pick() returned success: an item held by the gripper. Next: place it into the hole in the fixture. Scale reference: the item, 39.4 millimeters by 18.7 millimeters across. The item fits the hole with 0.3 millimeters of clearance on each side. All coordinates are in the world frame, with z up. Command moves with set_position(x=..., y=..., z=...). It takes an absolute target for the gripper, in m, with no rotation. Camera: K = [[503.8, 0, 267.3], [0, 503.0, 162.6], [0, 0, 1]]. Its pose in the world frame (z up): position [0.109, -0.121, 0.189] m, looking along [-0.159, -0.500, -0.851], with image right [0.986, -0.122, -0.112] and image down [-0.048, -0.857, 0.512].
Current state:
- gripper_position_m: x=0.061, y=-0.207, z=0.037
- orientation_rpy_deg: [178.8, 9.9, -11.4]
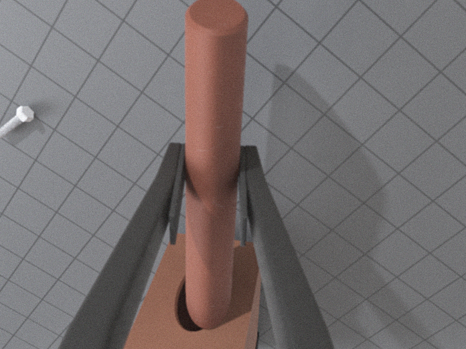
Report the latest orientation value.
[178.8, 9.9, -11.4]
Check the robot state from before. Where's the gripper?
x=0.061, y=-0.207, z=0.037
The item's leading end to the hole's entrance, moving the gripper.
set_position(x=0.058, y=-0.207, z=0.037)
